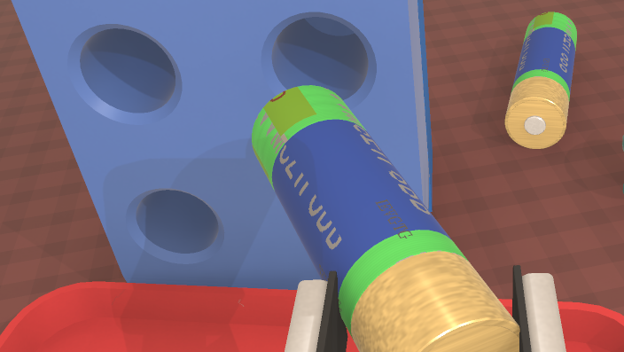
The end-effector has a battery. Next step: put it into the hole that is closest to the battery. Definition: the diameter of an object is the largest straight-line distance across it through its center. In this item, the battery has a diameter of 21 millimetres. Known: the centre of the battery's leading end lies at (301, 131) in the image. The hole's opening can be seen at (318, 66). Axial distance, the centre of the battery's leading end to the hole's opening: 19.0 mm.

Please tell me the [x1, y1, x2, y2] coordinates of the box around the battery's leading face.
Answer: [251, 84, 349, 175]
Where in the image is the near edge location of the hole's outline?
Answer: (330, 23)
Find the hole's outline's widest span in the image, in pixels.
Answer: 99
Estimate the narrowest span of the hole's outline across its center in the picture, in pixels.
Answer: 86
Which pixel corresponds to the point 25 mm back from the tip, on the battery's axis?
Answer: (345, 198)
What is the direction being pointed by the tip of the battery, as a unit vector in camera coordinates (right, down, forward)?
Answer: [-0.41, -0.54, 0.74]
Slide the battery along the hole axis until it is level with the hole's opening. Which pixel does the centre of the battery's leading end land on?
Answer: (313, 85)
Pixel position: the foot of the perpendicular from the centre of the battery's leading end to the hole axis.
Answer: (306, 110)
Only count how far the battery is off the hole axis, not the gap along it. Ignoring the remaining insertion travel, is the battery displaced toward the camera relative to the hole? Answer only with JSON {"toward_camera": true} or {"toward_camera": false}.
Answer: {"toward_camera": false}
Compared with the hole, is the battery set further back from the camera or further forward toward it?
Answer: Further back
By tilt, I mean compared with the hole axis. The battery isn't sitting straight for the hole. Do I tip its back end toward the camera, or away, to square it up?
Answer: Away
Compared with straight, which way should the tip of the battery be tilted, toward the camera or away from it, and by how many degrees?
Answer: Toward the camera, 9°
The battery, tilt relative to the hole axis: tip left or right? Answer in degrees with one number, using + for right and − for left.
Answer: -25
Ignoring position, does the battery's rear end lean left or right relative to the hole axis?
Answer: Right
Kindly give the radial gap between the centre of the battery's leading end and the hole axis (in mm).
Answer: 5.1
